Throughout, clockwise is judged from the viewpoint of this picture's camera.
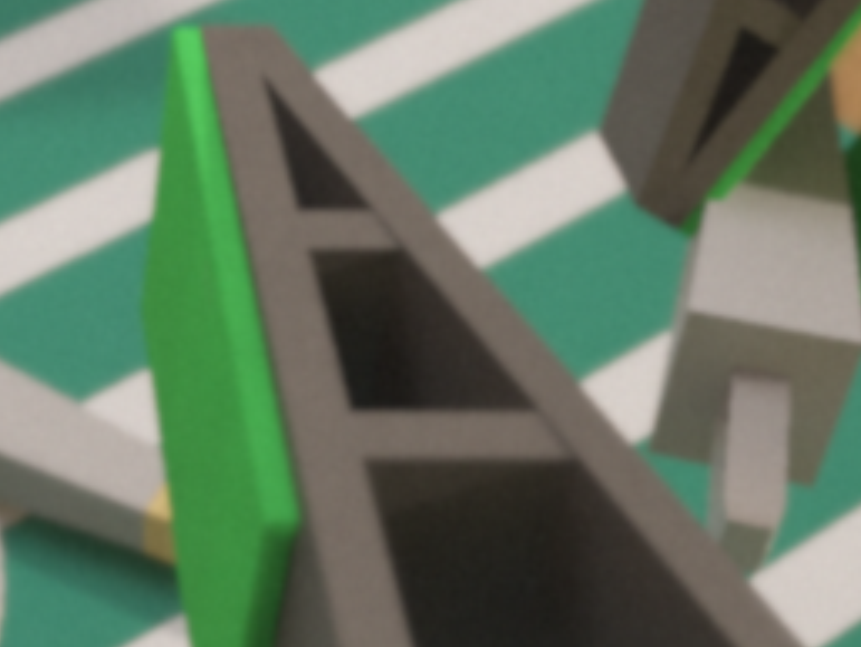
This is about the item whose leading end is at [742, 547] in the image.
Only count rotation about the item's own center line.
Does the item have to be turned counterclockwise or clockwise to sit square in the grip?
Clockwise
